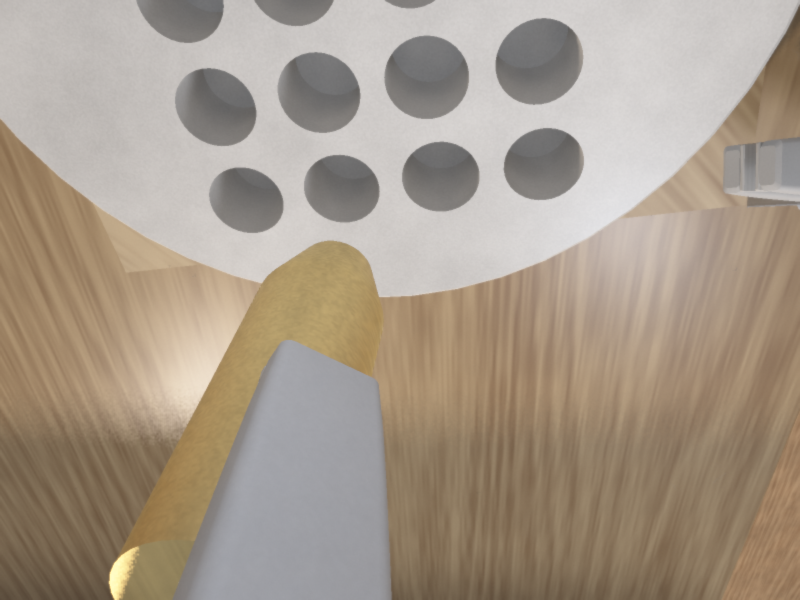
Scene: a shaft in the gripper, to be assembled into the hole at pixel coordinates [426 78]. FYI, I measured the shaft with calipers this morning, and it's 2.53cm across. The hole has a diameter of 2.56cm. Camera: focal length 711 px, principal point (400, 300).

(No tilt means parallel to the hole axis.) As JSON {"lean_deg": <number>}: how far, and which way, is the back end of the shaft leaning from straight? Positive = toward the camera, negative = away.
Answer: {"lean_deg": 2}

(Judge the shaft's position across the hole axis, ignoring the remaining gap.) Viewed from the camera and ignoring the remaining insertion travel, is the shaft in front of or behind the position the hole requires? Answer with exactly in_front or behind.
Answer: behind

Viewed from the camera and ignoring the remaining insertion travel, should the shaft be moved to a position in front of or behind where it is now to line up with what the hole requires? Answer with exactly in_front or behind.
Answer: in_front

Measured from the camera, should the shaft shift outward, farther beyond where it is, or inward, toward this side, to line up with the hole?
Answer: Inward

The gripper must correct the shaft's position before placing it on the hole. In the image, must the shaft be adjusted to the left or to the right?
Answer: To the right

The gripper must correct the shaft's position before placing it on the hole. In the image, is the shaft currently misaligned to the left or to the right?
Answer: To the left

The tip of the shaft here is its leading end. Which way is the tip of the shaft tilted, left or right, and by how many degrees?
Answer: Right, 5 degrees

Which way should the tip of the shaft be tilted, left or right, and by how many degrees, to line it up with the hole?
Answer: Left, 5 degrees

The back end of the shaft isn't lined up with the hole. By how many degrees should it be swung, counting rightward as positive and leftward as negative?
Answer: +5°
